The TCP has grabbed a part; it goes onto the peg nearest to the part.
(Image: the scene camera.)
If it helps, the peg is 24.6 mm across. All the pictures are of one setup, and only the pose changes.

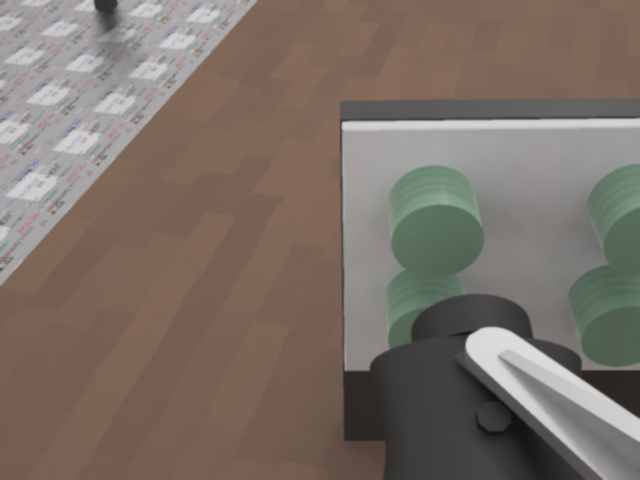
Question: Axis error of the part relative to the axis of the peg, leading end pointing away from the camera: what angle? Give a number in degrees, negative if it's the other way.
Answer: -10

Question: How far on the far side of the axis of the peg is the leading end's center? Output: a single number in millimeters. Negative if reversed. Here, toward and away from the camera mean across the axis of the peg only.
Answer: 5.6
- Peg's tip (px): (437, 242)

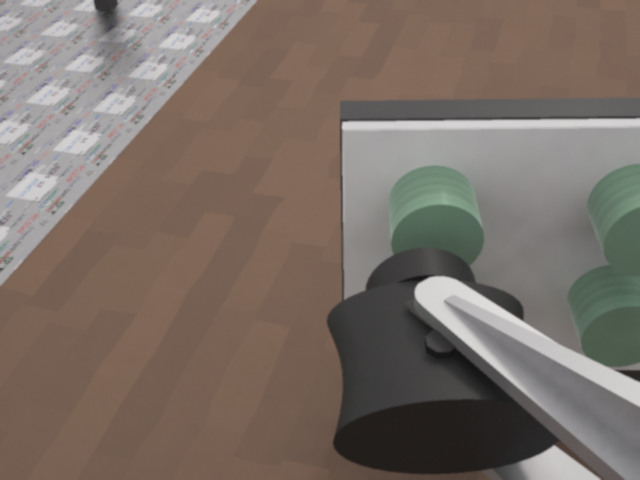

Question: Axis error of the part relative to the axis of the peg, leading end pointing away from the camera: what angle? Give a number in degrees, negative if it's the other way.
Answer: -1

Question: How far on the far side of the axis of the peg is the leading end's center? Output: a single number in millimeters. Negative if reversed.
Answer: 5.4
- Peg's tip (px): (437, 242)

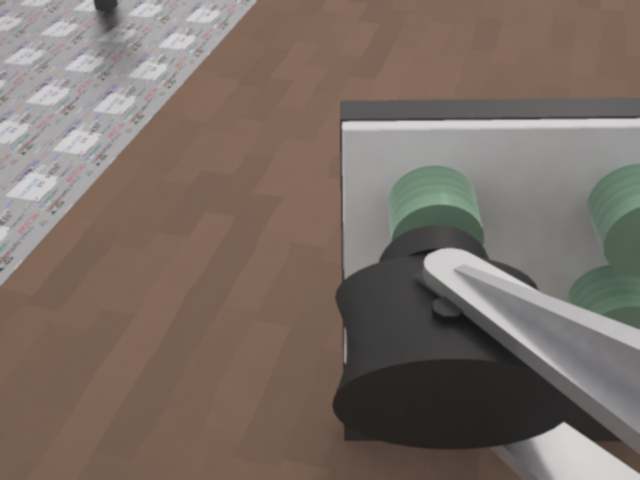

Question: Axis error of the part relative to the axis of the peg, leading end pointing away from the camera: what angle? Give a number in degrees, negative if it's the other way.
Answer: 5

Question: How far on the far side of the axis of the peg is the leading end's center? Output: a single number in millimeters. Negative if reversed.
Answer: -0.9
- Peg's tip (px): (437, 242)
